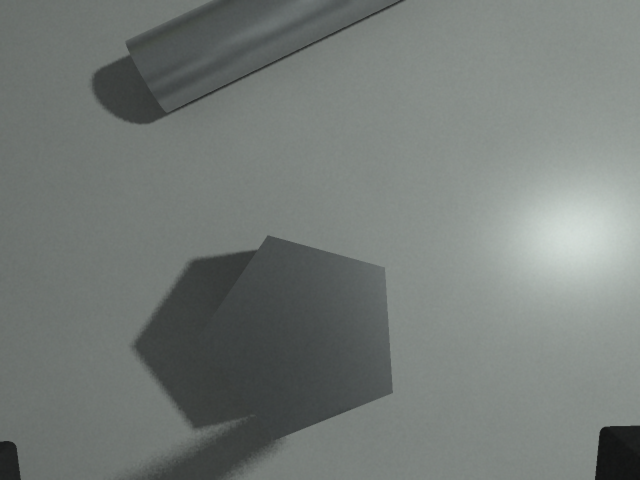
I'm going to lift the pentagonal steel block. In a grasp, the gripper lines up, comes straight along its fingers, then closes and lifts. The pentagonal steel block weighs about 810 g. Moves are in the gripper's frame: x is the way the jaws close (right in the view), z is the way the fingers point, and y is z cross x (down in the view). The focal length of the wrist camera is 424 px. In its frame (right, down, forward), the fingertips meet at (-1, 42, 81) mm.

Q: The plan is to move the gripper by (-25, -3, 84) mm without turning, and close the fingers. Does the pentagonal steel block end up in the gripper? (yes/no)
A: yes

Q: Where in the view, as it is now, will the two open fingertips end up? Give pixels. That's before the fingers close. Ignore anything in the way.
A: (102, 313) and (388, 308)

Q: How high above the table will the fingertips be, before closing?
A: 11 mm
